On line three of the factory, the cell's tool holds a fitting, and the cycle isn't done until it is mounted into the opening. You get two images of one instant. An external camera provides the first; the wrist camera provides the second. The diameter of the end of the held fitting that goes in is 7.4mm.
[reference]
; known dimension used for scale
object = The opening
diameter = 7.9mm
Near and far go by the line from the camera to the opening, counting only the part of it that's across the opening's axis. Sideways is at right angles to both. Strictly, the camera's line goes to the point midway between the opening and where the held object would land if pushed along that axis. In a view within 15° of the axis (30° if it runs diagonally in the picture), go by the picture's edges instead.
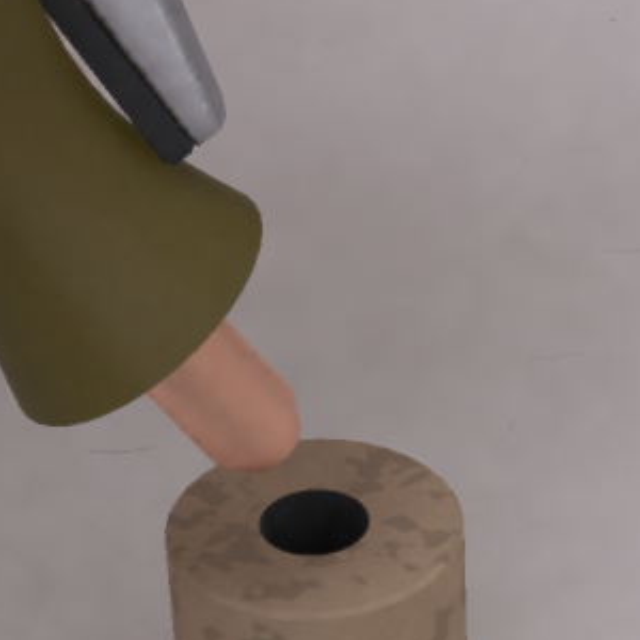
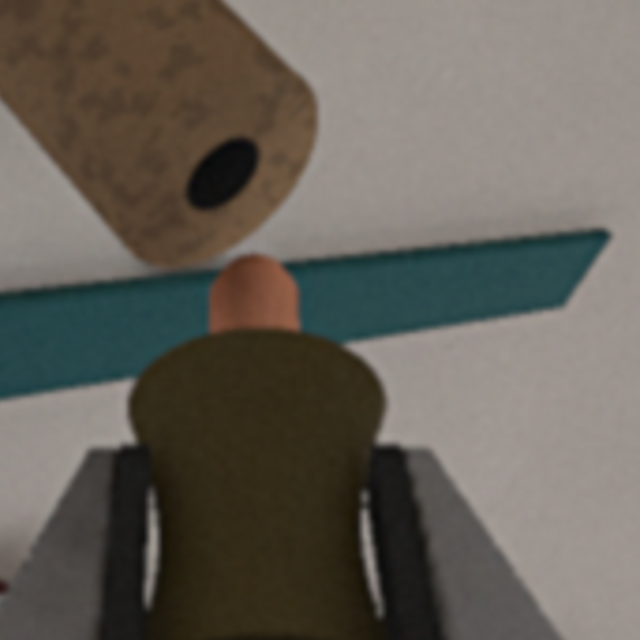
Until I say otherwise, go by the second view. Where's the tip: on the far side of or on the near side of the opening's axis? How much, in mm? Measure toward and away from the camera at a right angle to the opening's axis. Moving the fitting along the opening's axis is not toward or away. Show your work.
The second view: tip at (253, 273), opening at (223, 174)
The first view: tip at (271, 445), opening at (314, 522)
Let g be the gap along the axis, d the offset away from the second view's camera, and s the offset to the right in the second view
s ≈ -3.8 mm
In the second view it looks 7.8 mm out along the axis: 0.82 g + 0.58 d + 0.01 s = 7.8
In the first view it looks 5.5 mm out along the axis: 0.8 g - 0.49 d + 0.35 s = 5.5
Solving: g = 9.0 mm, d = 0.8 mm
Answer: far side, 0.8 mm
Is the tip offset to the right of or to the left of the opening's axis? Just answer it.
left
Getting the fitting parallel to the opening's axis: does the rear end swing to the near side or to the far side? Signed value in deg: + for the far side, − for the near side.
+20
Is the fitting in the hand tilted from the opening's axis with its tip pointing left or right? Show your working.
Tip at (253, 273)
30 mm back along its center line: (260, 576)
If it were straight, that would be at (478, 524)
The difference has a component of 188.9 px left
At about 13.35 px/mm, that's 188.9 / 13.35 = 14.1 mm
Its rear end leans asin(14.1 / 30) = 28° that way, so its tip points right
Answer: right
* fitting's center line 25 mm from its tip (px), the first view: (38, 203)
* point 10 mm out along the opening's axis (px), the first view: (307, 407)
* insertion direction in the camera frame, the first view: [0.00, 0.82, 0.58]
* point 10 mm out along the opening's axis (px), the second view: (289, 246)
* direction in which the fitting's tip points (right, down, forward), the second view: [0.00, -0.82, 0.57]
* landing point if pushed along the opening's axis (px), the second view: (194, 209)
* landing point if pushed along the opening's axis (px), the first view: (278, 549)
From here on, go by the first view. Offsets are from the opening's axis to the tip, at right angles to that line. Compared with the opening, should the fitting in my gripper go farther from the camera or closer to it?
It should go farther from the camera.
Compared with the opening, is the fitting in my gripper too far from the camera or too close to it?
It's too close to the camera.
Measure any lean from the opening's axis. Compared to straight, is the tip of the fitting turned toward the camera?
No
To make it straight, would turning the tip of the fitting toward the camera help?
Yes
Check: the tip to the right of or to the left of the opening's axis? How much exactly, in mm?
left, 2.6 mm
